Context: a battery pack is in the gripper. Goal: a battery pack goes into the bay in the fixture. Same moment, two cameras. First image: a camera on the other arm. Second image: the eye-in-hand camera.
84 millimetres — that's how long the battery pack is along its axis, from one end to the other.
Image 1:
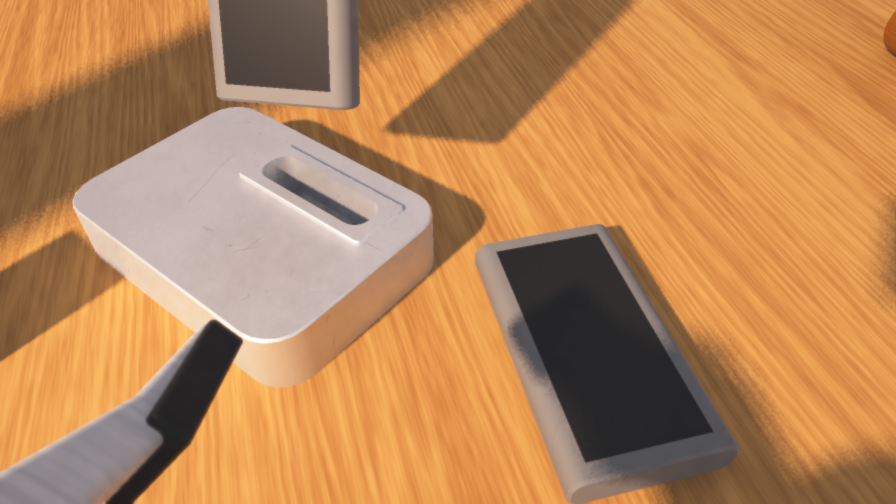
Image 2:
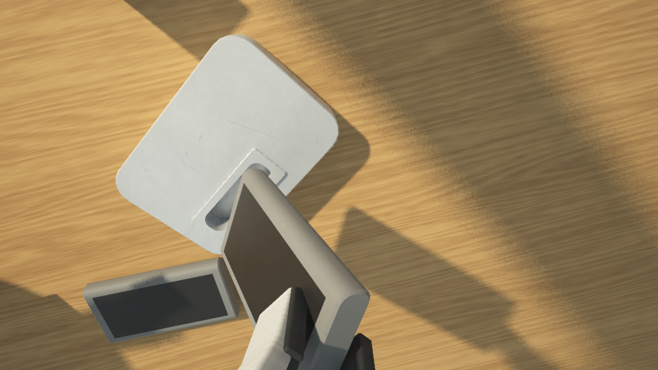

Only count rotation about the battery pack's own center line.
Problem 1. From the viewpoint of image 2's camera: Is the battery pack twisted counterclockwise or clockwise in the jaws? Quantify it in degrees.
Counterclockwise, 25°
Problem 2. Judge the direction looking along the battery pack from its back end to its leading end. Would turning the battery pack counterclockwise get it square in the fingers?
No
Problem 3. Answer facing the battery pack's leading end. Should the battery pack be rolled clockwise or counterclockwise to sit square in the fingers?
Counterclockwise
